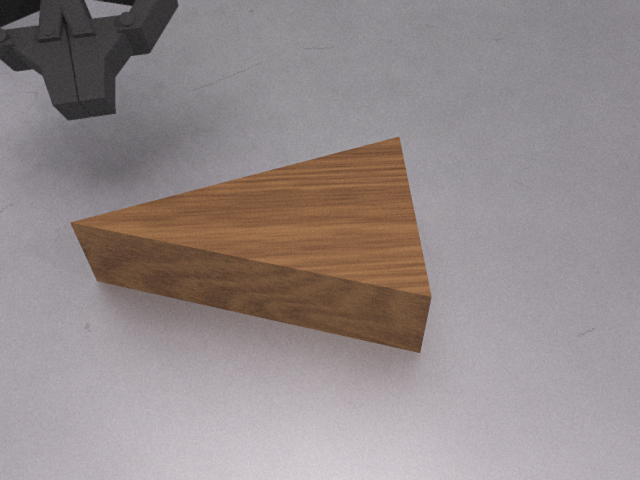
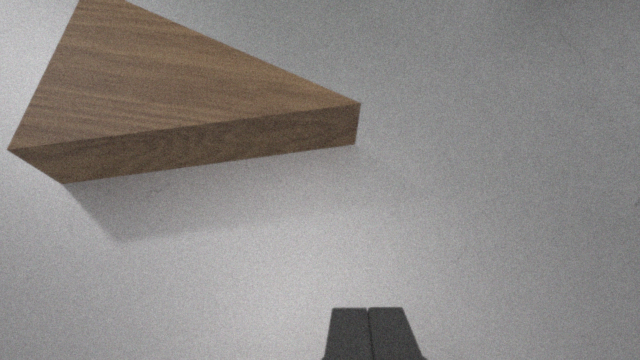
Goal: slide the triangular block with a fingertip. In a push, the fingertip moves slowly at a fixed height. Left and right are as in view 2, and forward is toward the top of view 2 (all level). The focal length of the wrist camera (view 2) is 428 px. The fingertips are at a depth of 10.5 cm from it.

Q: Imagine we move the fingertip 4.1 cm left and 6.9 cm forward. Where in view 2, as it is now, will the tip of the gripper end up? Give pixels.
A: (224, 95)

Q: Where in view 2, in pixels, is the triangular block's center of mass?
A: (165, 98)

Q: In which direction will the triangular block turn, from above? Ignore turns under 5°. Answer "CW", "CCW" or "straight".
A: CCW

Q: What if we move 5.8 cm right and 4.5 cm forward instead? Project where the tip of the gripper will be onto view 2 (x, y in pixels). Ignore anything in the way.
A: (566, 166)
